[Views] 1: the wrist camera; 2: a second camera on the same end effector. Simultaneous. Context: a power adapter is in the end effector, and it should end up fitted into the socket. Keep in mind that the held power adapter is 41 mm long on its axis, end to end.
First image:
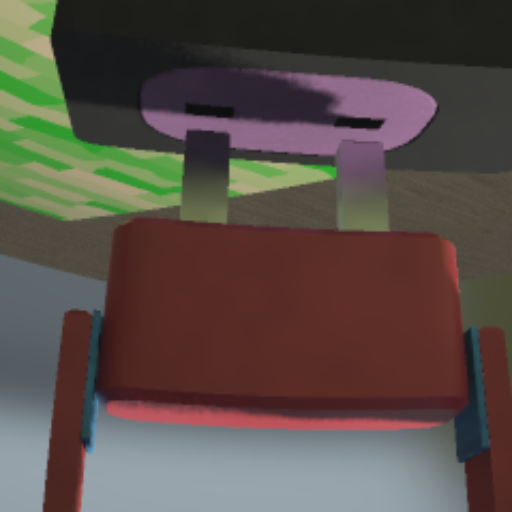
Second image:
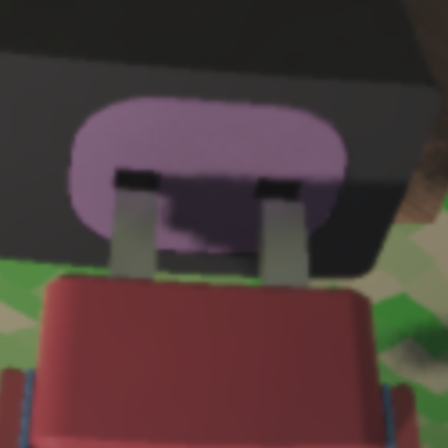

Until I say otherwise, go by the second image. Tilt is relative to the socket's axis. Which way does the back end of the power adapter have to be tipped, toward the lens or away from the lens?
Toward the lens

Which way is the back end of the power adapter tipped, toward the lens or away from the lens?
Away from the lens

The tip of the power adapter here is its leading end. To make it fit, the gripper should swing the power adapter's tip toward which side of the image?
Left

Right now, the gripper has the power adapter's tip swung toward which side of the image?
Right

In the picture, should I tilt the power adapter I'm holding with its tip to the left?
Yes
